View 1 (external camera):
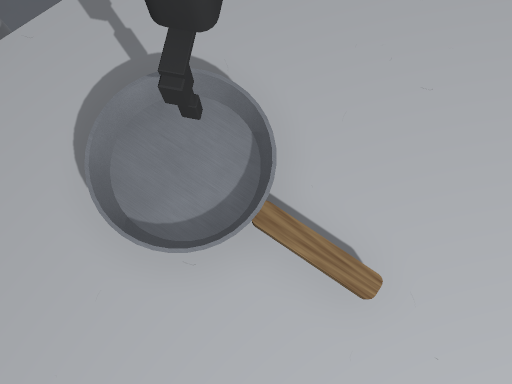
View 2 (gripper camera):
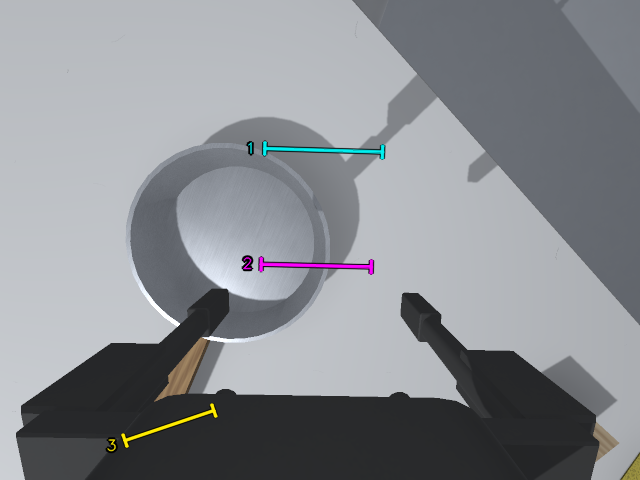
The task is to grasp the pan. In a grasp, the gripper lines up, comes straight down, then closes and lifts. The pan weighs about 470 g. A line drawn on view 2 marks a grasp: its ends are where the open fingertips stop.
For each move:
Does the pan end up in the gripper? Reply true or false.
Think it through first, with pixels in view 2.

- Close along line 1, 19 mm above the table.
Open fingertips: (264, 148) and (382, 151)
Way in: a finger hits the pan at (248, 152).
Answer: false
